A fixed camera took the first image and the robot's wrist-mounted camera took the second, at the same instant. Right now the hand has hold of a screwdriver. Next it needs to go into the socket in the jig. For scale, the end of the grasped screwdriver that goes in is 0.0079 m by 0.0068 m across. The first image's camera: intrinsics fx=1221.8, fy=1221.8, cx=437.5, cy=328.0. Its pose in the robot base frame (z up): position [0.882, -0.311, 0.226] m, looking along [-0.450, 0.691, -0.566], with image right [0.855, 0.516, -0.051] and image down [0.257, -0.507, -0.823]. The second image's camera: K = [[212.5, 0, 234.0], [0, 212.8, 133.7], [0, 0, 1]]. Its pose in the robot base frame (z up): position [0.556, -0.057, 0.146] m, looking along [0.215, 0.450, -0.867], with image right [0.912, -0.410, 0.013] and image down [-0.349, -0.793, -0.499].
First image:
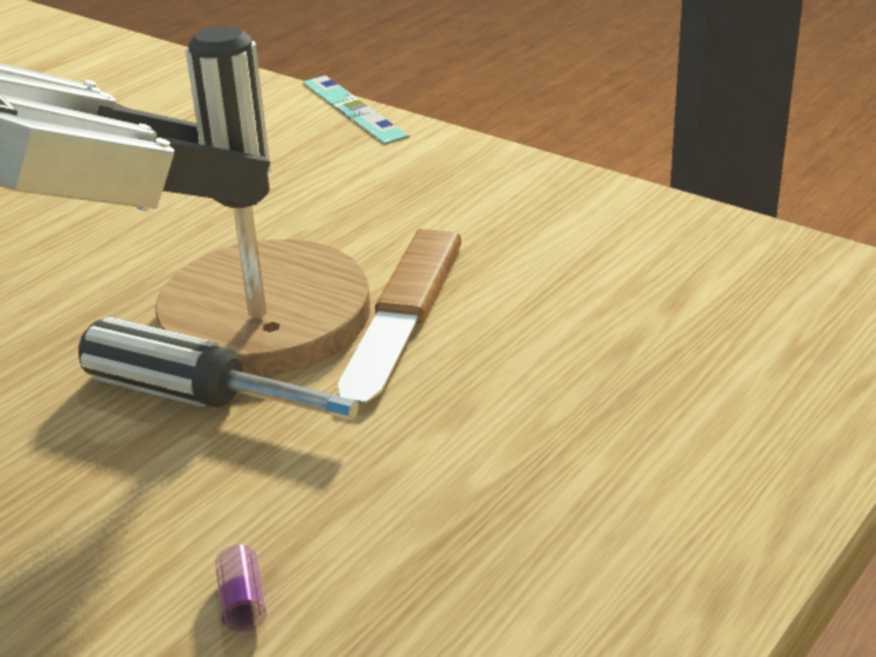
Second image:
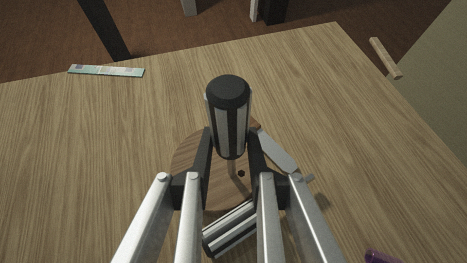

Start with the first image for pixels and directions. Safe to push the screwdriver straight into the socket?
No. Twist the screwdriver 21° counterclockwise, as seen from its tail end. Move the screwdriver 4.7 mm right and 8.4 mm towards the camera. Then push it straight in.
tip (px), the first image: (257, 314)
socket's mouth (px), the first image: (271, 327)
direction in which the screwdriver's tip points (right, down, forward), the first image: [0.04, 0.84, 0.54]
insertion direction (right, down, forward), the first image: [0.05, 0.82, 0.57]
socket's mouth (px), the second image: (241, 173)
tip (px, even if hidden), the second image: (231, 173)
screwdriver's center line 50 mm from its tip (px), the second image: (230, 150)
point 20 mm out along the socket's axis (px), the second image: (242, 166)
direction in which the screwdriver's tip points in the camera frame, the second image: [0.01, 0.52, 0.85]
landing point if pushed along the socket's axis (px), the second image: (231, 174)
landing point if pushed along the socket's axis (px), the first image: (258, 317)
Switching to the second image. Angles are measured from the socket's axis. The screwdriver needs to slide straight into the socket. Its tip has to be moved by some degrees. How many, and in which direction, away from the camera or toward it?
2 degrees, away from the camera.
